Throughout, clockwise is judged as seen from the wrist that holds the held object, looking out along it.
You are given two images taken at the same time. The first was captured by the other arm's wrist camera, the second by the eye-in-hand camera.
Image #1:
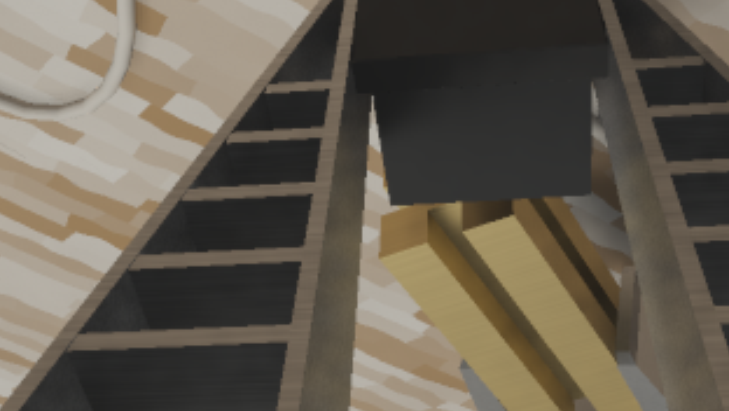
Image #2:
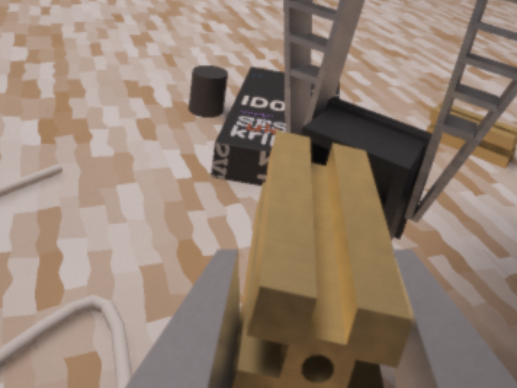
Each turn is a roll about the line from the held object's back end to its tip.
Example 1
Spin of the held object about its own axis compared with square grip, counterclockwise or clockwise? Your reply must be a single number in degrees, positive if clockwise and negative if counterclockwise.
14
